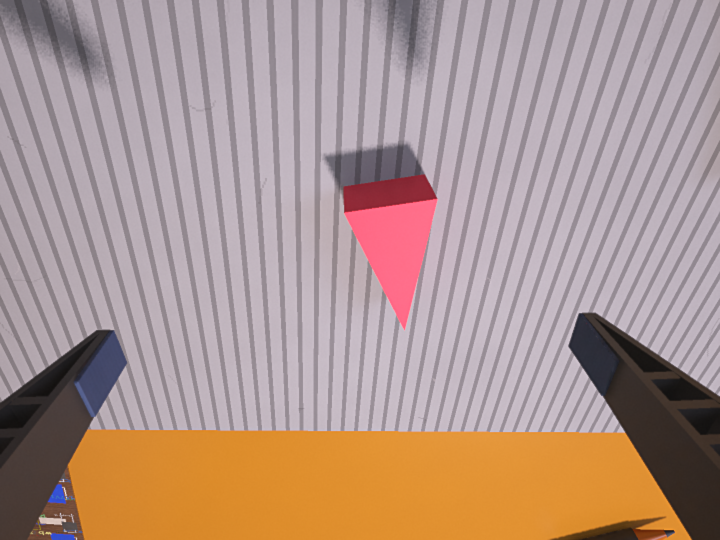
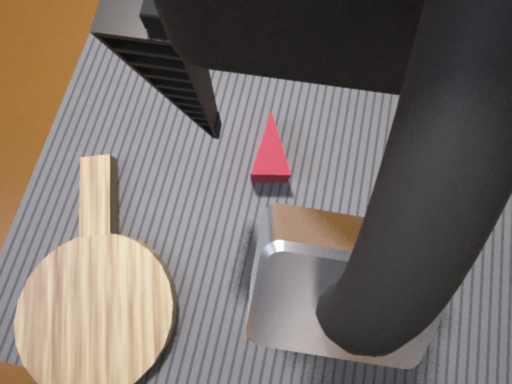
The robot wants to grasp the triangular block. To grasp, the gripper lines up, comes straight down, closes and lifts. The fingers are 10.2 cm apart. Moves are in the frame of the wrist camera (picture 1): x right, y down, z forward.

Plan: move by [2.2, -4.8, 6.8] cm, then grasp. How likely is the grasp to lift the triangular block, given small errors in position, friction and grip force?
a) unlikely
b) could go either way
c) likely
b
